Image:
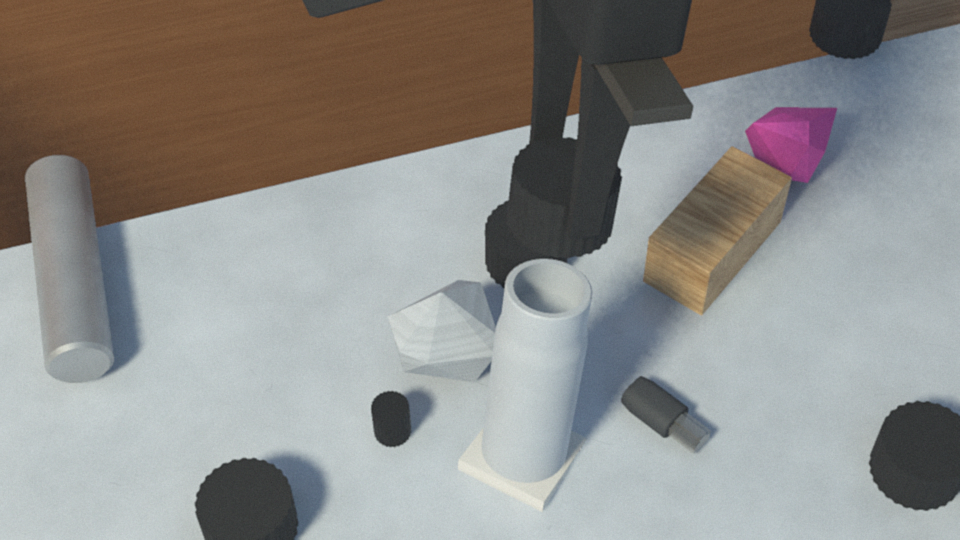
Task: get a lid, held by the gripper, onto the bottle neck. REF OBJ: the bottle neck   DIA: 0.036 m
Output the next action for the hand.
It's lined up and straight, so guide it straight on.
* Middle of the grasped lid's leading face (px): (559, 221)
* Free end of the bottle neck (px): (548, 287)
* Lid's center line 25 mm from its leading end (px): (567, 172)
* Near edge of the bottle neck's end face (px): (544, 317)
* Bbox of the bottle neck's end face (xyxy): [507, 259, 590, 317]
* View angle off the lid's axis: 49 degrees
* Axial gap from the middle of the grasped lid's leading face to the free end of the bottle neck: 36.2 mm
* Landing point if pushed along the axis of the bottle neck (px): (549, 287)
